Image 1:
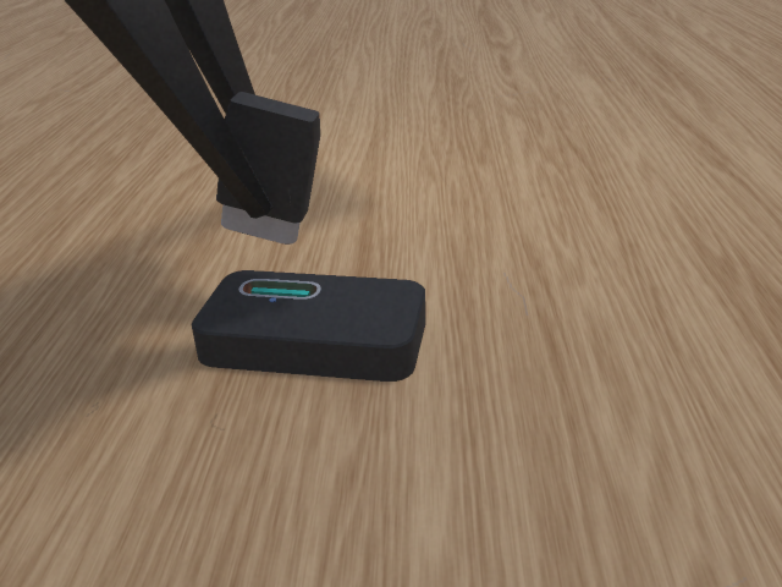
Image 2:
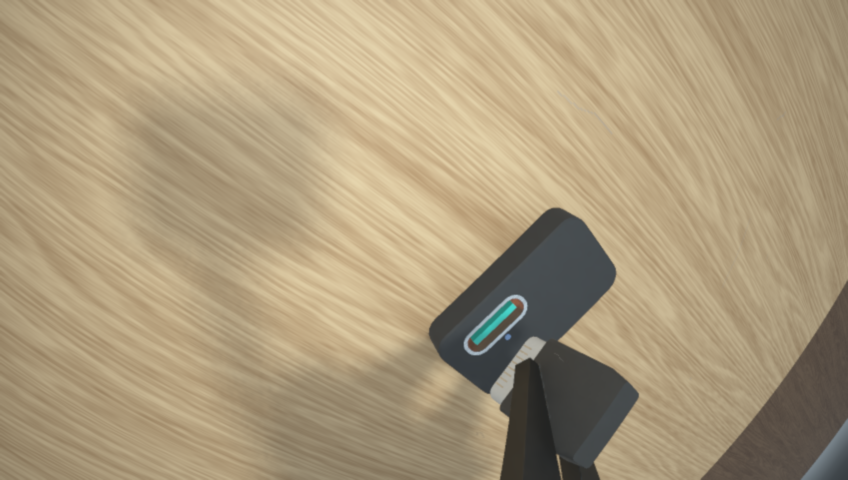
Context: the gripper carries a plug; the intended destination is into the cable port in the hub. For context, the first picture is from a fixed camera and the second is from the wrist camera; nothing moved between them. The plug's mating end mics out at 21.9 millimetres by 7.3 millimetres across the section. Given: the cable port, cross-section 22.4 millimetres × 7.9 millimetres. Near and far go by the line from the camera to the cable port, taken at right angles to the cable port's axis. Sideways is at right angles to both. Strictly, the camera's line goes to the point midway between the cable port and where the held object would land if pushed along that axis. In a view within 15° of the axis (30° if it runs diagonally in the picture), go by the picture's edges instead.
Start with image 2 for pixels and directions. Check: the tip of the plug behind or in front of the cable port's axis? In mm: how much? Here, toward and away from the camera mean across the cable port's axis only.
behind, 2 mm

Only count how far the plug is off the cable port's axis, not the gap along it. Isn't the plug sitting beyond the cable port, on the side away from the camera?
Yes
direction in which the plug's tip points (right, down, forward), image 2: [-0.43, -0.16, 0.89]
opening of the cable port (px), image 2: [495, 325]
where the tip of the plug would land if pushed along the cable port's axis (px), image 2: [490, 335]
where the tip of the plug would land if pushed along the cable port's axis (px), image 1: [267, 290]
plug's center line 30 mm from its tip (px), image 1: [272, 132]
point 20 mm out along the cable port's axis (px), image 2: [523, 359]

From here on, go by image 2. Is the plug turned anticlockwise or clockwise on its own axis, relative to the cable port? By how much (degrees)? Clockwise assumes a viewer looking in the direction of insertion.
anticlockwise, 1°
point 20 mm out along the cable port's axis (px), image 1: [272, 227]
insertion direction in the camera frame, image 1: [0.03, 0.86, 0.52]

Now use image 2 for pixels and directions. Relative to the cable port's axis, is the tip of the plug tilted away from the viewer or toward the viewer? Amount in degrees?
away, 2°

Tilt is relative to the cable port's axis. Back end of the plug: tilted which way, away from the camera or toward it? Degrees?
Toward the camera, 2°
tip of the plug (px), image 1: [259, 231]
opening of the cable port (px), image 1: [279, 288]
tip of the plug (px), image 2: [516, 369]

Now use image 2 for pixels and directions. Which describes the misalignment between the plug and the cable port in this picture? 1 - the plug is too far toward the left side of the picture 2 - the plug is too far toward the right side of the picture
1

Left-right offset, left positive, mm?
3 mm

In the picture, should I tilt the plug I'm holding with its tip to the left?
No
